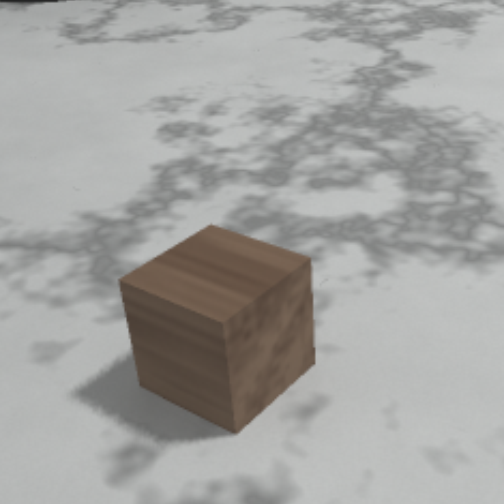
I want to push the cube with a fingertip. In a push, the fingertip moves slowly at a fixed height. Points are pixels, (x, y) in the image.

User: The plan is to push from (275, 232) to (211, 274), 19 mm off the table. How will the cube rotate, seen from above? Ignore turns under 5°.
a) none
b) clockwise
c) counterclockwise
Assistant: c
